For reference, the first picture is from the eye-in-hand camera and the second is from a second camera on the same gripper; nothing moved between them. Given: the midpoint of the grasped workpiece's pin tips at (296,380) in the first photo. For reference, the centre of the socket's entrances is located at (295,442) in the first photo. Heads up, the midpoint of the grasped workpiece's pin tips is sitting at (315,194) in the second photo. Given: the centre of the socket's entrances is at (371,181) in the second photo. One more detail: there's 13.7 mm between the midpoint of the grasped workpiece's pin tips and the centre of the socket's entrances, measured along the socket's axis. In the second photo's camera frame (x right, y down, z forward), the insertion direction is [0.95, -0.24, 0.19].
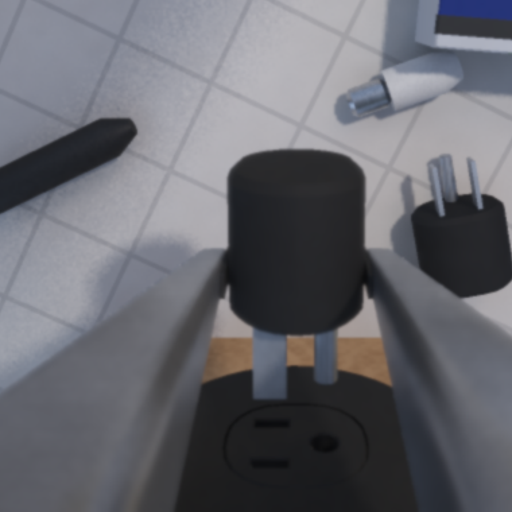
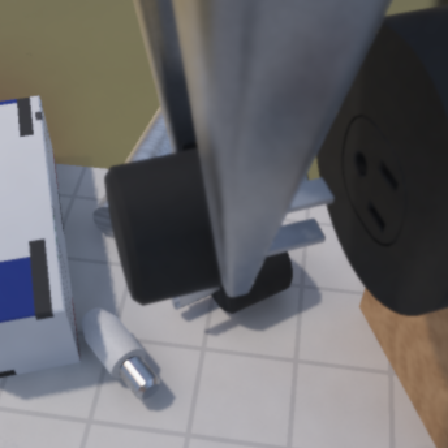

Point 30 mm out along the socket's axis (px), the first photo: (295,303)
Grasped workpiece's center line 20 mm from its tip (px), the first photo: (296,286)
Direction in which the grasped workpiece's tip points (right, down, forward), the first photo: [0.00, 0.99, 0.16]
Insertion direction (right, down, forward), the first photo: [0.00, 0.99, 0.15]
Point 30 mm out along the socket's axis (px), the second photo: (246,210)
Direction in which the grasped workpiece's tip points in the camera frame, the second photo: [0.95, -0.23, 0.19]
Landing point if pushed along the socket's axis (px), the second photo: (371,181)
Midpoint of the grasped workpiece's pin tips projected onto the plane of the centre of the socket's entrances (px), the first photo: (296,442)

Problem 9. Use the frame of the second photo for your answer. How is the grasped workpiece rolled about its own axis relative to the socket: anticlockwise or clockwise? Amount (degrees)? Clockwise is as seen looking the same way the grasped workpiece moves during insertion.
0°

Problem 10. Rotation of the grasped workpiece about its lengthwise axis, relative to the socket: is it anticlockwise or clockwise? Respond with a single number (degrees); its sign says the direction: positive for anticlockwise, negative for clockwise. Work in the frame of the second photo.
0

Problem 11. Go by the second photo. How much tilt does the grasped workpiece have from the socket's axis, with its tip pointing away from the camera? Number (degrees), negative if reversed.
0
